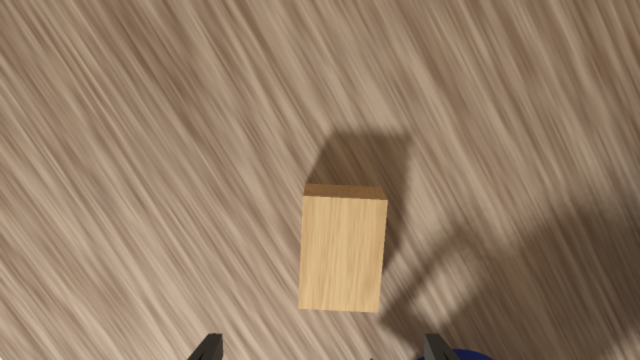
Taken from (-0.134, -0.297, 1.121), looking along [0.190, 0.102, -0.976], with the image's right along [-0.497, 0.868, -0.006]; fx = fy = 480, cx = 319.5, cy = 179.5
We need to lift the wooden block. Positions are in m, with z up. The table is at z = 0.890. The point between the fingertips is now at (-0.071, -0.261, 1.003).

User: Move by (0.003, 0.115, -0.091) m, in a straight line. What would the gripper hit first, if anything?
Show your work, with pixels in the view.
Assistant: Path of the gripper's tip: (323, 344) to (527, 353)
Height above the table: 0.113 m to 0.022 m
Nothing is in the way.
Answer: Nothing
